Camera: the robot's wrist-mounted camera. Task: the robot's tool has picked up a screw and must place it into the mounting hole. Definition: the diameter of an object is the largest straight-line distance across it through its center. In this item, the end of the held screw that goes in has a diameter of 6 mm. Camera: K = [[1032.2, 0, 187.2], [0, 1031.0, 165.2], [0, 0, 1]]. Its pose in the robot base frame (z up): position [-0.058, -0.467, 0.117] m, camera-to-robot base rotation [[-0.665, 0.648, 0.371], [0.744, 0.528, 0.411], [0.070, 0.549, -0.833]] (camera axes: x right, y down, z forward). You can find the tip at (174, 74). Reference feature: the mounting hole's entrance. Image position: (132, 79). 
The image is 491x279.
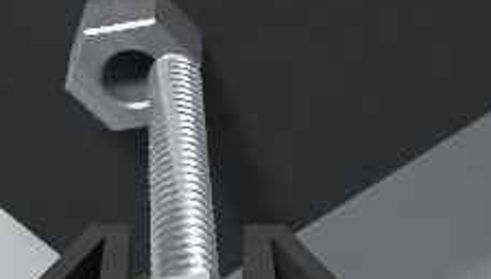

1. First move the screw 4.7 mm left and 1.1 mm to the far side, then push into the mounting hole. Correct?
No. Tilt the screw's back end 2 degrees left, pivoting on its tip. Then make that move, and guide it straight in.

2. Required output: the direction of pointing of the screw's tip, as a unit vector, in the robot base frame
[-0.07, -0.02, -1.00]

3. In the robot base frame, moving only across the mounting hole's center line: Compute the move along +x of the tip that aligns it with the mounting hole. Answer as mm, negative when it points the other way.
+3.7

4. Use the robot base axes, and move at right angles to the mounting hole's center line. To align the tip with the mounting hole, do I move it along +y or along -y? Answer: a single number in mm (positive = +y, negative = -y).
-3.0

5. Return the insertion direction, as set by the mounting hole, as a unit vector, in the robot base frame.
[-0.09, 0.01, -1.00]

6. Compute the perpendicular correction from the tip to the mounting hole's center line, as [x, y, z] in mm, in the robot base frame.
[3.7, -3.0, -0.4]
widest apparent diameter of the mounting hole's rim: 63 px
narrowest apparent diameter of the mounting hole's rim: 53 px
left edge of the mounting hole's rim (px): (101, 77)
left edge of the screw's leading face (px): (149, 73)
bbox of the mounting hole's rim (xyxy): [101, 52, 164, 105]
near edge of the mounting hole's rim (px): (133, 52)
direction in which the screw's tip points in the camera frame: [-0.04, -0.60, 0.80]
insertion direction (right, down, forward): [0.00, -0.60, 0.80]

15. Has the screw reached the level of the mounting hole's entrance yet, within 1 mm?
yes
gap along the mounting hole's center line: 0.2 mm
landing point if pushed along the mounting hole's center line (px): (174, 73)
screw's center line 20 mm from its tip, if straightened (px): (172, 184)
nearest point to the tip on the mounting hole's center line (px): (132, 80)
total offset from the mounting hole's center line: 4.8 mm
